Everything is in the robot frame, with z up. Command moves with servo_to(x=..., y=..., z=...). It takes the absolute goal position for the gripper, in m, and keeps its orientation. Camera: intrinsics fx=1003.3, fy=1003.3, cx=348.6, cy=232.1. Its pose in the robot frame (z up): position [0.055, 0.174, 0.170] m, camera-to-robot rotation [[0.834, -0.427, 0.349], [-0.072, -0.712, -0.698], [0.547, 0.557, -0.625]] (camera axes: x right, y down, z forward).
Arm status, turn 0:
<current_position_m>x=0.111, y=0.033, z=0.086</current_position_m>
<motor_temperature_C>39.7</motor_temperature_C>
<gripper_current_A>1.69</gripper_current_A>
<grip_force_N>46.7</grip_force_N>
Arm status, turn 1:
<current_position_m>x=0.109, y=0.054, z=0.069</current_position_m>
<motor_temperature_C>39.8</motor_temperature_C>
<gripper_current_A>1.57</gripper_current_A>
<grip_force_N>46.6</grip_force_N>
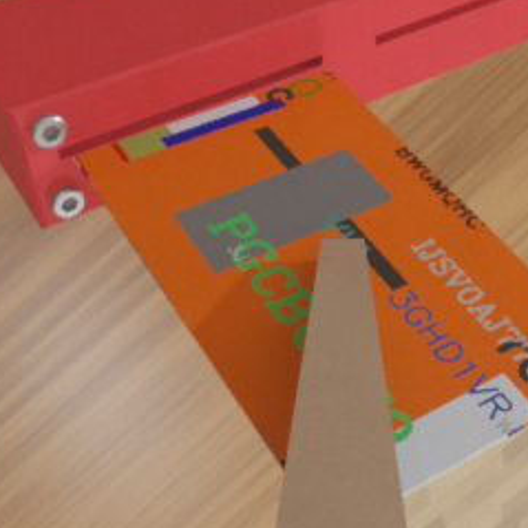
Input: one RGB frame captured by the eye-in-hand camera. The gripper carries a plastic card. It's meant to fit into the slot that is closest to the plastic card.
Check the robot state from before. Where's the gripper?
x=0.109, y=0.054, z=0.069
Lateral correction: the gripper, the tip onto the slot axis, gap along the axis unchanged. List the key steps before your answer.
Now at x=0.109, y=0.054, z=0.069
Move by x=-0.001, y=0.002, z=0.000
x: 0.109 - 0.001 = 0.108
y: 0.054 + 0.002 = 0.056
z: 0.069 + 0.000 = 0.069
Answer: servo_to(x=0.108, y=0.056, z=0.069)
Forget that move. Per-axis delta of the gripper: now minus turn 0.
x=-0.002, y=0.021, z=-0.017
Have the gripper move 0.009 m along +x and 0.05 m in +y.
servo_to(x=0.118, y=0.104, z=0.069)
